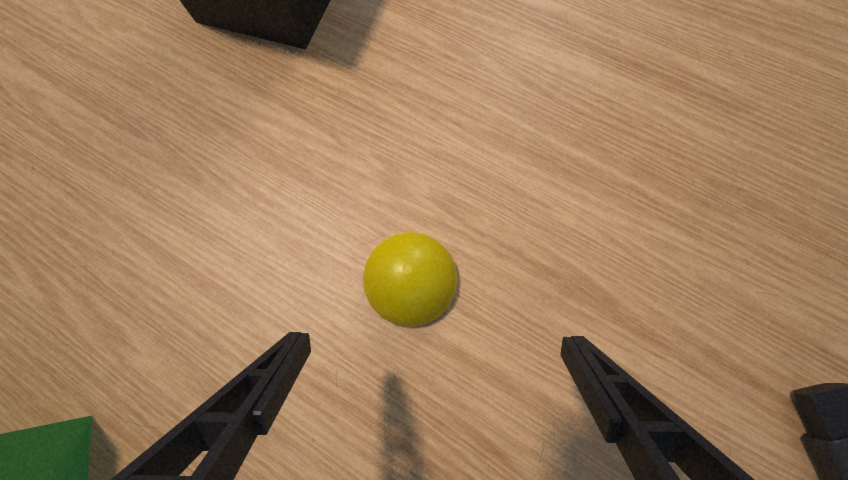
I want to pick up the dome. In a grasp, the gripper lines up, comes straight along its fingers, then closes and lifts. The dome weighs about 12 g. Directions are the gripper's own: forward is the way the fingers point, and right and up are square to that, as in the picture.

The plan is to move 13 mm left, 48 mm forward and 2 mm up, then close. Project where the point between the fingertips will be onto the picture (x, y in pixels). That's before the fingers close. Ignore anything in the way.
(403, 268)

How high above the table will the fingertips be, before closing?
17 mm

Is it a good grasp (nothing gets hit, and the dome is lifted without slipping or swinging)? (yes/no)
no

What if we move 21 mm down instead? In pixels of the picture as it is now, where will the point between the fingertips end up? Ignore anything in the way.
(434, 402)

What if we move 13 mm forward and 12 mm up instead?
(434, 285)

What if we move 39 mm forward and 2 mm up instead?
(434, 277)
